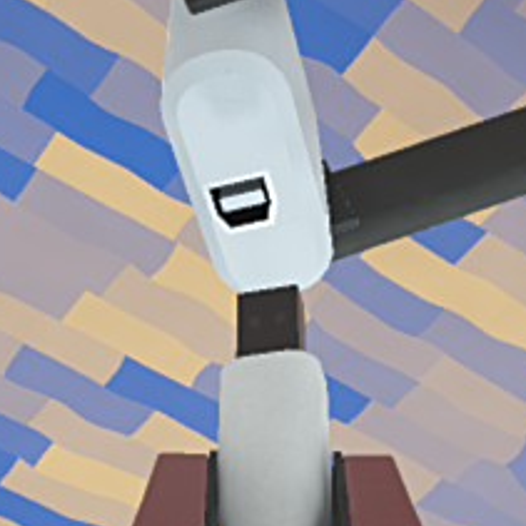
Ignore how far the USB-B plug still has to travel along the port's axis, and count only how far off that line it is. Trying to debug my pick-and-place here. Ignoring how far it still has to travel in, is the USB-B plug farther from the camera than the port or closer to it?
Farther
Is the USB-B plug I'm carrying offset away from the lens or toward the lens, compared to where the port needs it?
It's offset away from the lens.
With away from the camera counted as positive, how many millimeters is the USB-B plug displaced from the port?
1.1 mm
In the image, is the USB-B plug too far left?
No
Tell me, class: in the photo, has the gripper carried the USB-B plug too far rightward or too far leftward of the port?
It has carried it too far rightward.
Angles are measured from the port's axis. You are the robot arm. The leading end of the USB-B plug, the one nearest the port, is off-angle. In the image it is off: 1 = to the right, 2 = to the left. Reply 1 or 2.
1
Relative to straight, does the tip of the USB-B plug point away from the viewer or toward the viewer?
toward
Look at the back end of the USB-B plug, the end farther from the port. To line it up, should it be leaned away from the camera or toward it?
Toward it
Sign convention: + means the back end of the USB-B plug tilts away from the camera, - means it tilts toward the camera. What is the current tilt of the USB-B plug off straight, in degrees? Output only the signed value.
+11
